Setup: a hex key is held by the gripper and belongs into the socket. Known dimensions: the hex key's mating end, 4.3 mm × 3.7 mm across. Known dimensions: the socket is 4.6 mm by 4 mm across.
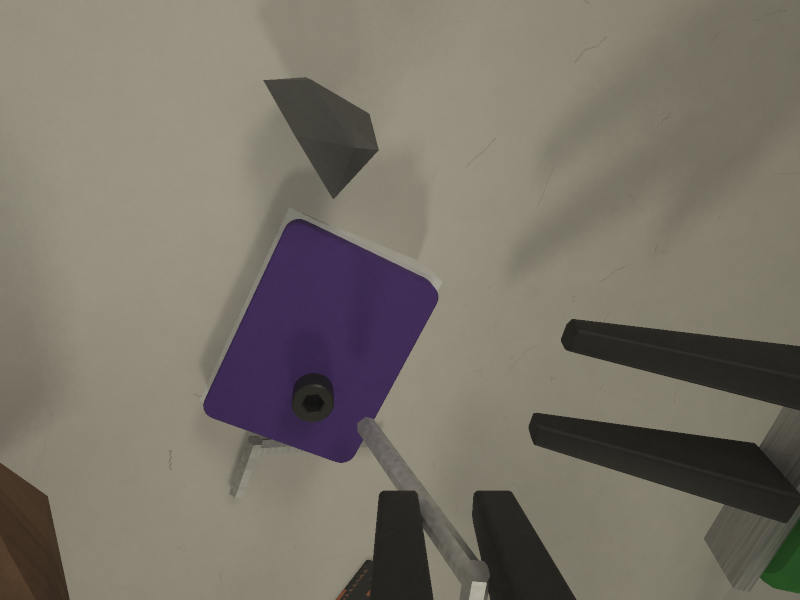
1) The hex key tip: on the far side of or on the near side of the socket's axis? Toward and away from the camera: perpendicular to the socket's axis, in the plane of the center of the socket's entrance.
Far side

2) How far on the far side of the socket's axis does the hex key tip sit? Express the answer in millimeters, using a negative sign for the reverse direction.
5.2

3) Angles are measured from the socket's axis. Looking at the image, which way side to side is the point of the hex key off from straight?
Left

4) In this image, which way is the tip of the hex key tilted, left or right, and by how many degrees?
Left, 19 degrees

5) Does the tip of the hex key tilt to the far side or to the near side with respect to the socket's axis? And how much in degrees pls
Near side, 8 degrees

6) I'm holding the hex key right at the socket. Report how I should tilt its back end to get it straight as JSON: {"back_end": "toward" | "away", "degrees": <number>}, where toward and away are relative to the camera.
{"back_end": "toward", "degrees": 8}

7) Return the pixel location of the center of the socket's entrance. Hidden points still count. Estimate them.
(312, 404)

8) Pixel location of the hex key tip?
(364, 424)

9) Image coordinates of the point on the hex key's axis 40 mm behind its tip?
(468, 569)

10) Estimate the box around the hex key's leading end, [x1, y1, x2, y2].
[356, 416, 372, 432]

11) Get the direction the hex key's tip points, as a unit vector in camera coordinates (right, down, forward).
[-0.46, -0.36, 0.81]

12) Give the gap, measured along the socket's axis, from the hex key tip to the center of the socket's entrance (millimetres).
1.7 mm

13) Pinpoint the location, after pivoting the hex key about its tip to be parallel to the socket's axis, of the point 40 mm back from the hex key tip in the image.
(388, 565)

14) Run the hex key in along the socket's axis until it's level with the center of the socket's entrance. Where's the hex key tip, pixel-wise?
(364, 420)

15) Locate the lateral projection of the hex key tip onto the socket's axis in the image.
(312, 408)
